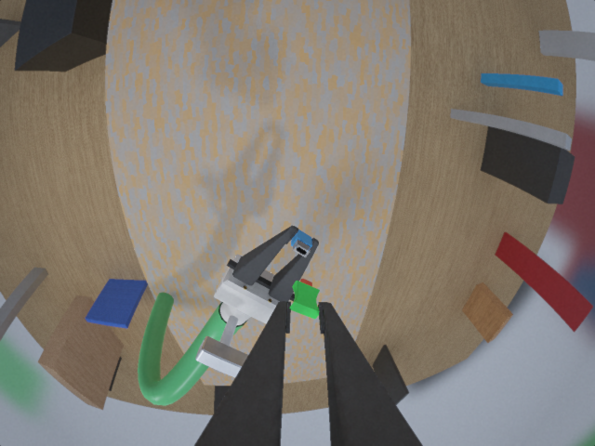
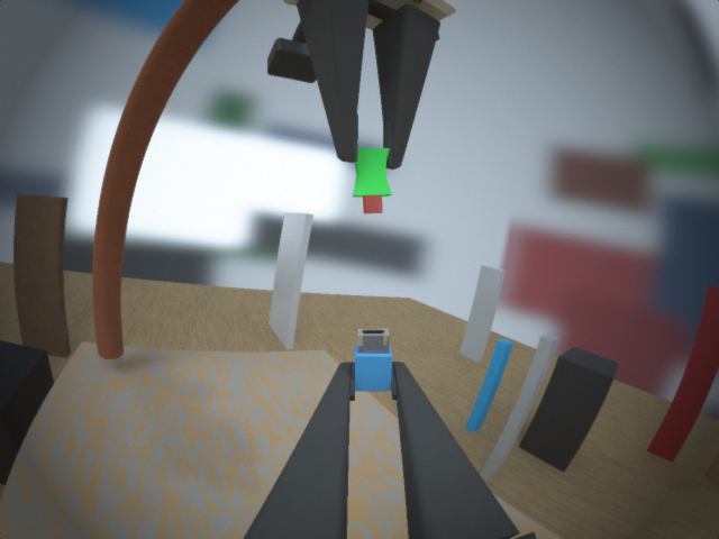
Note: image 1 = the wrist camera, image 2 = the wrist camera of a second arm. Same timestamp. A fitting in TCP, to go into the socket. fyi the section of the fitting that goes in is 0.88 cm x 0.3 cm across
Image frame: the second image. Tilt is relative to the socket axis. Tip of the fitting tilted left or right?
Right

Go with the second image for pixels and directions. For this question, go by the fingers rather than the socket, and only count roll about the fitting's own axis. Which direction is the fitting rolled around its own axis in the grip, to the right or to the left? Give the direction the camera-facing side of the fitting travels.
Left

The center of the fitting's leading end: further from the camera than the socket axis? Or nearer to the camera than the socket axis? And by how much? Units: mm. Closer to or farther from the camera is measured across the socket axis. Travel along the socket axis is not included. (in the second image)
Further, 7 mm

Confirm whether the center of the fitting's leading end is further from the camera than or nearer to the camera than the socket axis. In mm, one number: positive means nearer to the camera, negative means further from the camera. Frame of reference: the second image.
-7
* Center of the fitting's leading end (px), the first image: (306, 281)
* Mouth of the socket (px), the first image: (301, 251)
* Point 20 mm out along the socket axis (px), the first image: (301, 263)
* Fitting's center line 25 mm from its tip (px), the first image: (305, 306)
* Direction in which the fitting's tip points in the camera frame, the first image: [0.06, -0.36, 0.93]
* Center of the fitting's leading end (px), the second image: (373, 213)
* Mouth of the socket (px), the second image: (373, 331)
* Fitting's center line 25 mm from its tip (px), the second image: (370, 158)
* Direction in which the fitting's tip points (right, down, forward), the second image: [0.05, 0.99, 0.15]
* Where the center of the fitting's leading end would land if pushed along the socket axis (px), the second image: (372, 326)
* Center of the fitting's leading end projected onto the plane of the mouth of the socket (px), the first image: (305, 245)
